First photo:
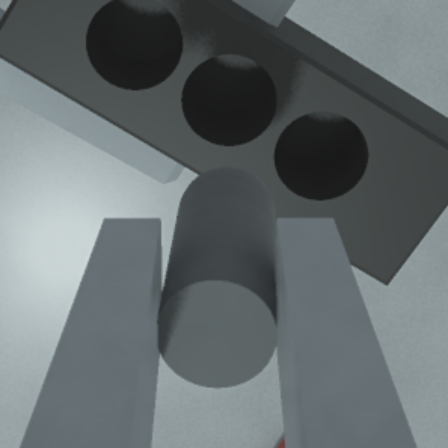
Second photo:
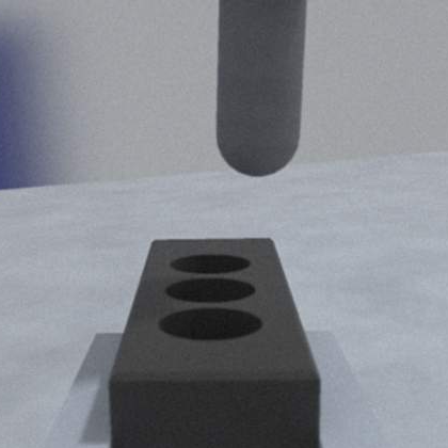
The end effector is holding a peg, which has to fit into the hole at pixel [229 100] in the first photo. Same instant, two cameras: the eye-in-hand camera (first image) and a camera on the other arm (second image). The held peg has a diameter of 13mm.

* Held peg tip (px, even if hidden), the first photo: (228, 197)
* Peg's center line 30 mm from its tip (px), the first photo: (219, 297)
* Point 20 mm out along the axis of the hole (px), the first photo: (230, 144)
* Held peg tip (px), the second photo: (256, 175)
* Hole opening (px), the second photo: (210, 289)
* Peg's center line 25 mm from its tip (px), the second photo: (262, 8)
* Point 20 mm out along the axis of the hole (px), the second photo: (208, 162)
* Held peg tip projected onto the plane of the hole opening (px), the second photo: (256, 281)
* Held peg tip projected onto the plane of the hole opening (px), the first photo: (227, 155)
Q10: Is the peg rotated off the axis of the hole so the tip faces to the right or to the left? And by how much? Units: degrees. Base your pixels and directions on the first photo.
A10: Right, 2°
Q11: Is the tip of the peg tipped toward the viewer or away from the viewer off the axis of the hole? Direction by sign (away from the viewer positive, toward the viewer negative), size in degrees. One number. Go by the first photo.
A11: -1
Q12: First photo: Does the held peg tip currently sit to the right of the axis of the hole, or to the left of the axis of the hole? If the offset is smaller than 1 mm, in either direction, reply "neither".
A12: neither
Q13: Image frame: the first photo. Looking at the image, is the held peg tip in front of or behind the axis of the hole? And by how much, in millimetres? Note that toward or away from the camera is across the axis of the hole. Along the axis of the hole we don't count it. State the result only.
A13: Behind, 8.7 mm
